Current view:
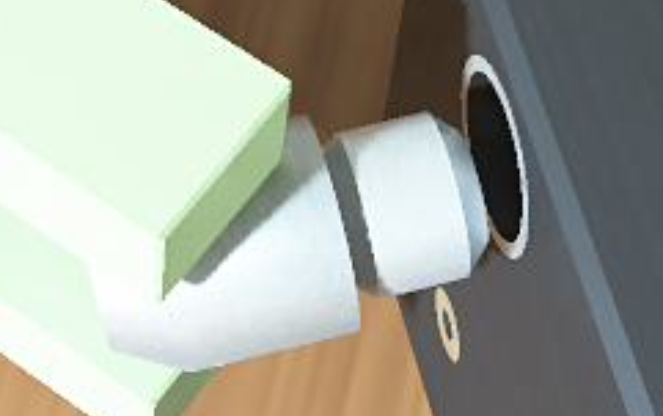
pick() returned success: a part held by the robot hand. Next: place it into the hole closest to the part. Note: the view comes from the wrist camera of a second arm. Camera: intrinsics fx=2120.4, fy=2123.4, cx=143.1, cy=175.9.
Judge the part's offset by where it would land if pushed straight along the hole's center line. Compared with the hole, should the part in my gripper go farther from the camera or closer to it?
It should go farther from the camera.

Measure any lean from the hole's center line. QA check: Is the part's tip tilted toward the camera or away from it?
The tip is tilted 4.9° toward the camera.

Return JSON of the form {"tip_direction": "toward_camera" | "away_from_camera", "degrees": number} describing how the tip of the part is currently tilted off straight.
{"tip_direction": "toward_camera", "degrees": 4.9}

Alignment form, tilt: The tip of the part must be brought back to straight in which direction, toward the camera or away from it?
The tip must be brought back 4.9° away from the camera.

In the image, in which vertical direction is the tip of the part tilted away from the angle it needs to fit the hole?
Up

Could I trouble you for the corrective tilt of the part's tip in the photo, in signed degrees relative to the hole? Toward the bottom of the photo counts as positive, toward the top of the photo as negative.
+2.5°

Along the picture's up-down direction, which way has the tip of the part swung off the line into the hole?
Upward

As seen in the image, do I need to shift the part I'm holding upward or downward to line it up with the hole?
upward

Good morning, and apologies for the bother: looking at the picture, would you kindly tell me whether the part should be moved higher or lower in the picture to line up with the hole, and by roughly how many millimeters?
Higher, by 3 mm

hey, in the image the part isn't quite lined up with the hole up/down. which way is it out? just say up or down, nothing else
down
